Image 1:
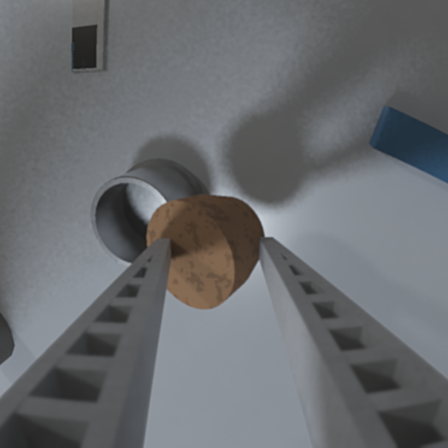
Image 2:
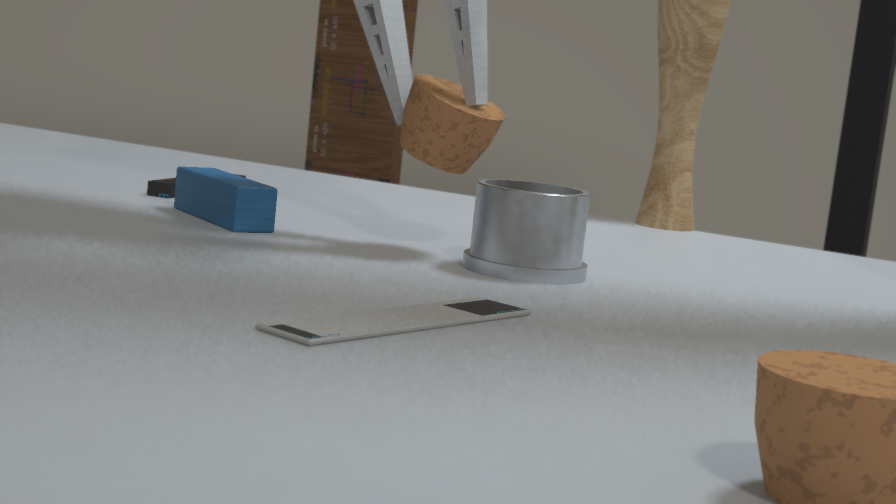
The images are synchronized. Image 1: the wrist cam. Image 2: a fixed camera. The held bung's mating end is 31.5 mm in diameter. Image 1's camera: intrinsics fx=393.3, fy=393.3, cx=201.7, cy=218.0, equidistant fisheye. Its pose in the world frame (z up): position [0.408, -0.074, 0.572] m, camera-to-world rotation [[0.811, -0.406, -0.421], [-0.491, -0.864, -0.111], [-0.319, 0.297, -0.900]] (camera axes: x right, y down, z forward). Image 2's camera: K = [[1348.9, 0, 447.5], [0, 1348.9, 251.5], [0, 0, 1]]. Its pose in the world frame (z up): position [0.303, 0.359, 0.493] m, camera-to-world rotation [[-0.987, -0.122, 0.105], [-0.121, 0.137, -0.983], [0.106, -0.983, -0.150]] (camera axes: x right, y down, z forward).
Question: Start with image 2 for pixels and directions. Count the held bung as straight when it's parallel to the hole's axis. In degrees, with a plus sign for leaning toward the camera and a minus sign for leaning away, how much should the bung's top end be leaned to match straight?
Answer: -11°
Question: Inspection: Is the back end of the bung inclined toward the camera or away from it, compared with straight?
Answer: The back end is inclined 11° toward the camera.
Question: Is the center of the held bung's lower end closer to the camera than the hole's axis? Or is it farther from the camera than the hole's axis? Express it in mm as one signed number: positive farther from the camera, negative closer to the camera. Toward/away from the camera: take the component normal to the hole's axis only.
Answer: 21.3
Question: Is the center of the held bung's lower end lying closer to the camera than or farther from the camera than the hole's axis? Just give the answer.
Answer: farther
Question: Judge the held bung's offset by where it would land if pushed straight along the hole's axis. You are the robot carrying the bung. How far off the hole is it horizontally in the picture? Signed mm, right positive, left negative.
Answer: -34.4 mm
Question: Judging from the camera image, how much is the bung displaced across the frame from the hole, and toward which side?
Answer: 34.4 mm toward the left
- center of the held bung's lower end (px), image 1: [232, 232]
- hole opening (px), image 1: [130, 224]
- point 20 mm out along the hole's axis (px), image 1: [102, 243]
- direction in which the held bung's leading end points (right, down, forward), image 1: [0.64, -0.28, 0.72]
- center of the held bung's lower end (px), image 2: [433, 156]
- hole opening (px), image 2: [533, 186]
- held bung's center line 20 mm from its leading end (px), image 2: [456, 104]
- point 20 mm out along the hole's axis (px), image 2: [540, 125]
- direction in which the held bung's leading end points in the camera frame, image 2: [-0.40, 0.86, 0.32]
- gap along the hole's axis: 4.6 mm
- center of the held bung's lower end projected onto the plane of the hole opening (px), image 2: [431, 169]
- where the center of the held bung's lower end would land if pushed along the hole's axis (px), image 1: [236, 228]
